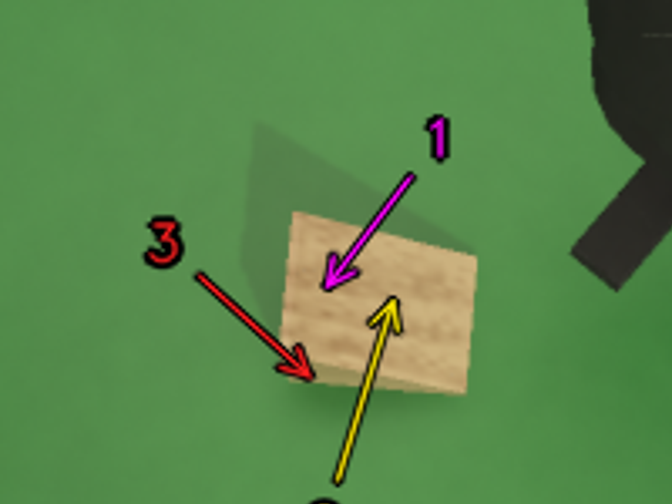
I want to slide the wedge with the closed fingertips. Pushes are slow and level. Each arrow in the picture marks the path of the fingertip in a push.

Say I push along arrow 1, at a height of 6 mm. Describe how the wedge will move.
It slides, and turns counterclockwise by about 35° (seen from above).
